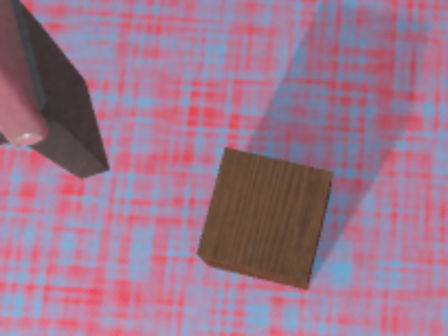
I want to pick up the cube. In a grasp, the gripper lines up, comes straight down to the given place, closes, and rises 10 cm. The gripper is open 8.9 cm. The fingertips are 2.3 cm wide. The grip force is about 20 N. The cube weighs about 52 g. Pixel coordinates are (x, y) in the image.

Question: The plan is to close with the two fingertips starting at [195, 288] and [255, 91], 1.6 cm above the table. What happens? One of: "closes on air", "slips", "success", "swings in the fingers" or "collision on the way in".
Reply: success
